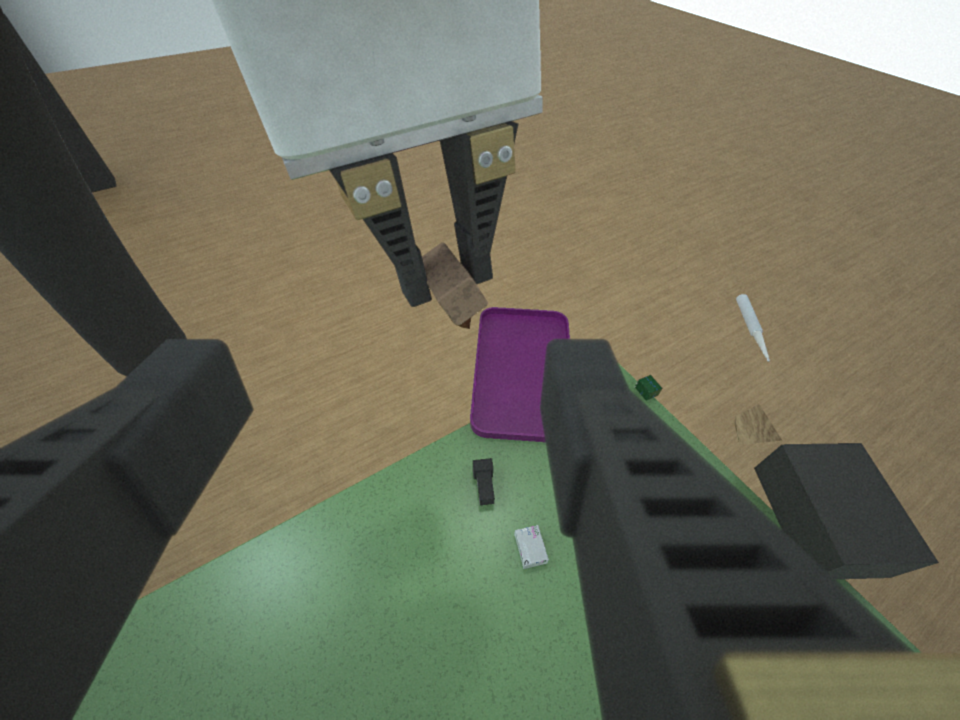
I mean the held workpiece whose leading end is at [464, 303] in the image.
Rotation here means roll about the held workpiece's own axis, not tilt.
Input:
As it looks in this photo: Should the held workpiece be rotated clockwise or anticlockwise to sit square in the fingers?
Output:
clockwise
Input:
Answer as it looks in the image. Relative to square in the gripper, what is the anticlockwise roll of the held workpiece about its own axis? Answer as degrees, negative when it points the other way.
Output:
20
